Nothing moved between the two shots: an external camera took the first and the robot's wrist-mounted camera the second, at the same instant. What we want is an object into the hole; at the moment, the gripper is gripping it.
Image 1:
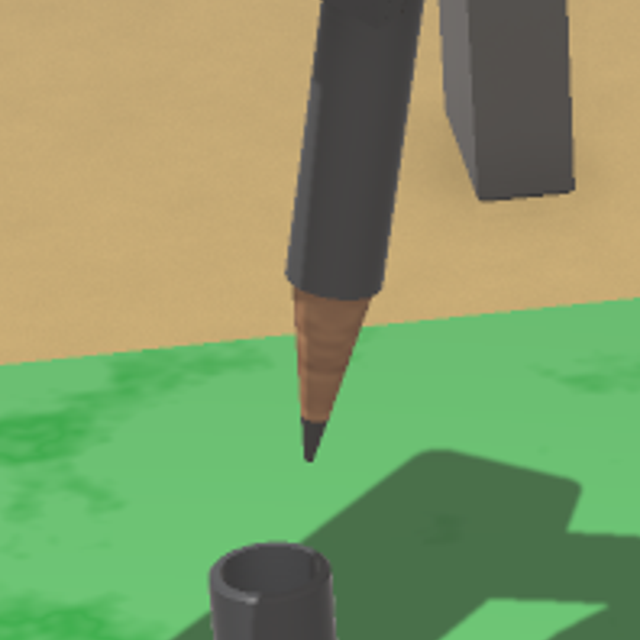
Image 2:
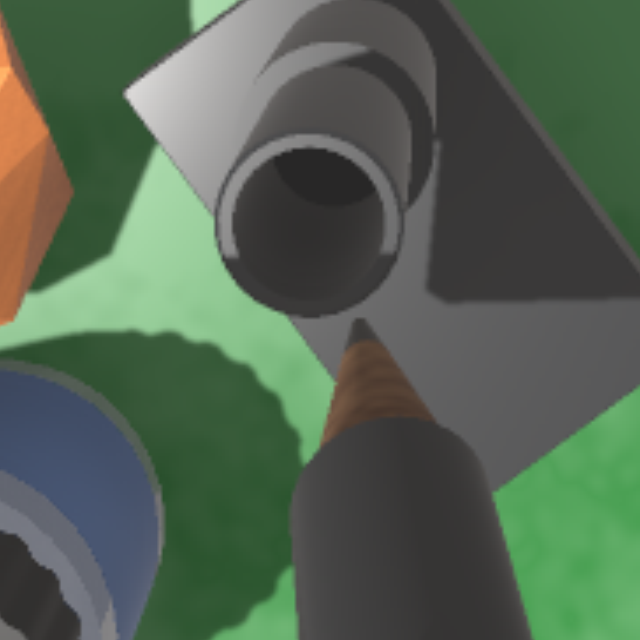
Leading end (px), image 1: [308, 459]
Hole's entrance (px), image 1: [269, 569]
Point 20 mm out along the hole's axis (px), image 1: [255, 405]
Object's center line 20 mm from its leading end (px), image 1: [332, 291]
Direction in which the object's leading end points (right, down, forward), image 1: [-0.16, 0.86, 0.49]
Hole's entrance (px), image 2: [308, 224]
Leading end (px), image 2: [359, 325]
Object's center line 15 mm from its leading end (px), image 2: [380, 446]
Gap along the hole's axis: 12 mm
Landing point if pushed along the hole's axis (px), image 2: [368, 271]
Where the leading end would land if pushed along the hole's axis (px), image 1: [316, 560]
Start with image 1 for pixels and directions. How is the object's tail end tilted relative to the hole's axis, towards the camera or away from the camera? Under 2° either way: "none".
none
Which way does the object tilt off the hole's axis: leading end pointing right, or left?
Left
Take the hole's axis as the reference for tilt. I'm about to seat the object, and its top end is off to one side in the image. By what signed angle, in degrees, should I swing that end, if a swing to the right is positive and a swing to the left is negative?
-11°
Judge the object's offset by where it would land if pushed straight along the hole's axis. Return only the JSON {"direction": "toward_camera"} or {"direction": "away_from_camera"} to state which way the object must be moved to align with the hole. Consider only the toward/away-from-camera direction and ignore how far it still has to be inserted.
{"direction": "toward_camera"}
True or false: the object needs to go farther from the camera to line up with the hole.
False
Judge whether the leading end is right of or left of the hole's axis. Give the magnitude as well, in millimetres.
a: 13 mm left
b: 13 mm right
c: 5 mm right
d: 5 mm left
c
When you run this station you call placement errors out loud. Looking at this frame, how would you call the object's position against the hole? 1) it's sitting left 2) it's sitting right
2
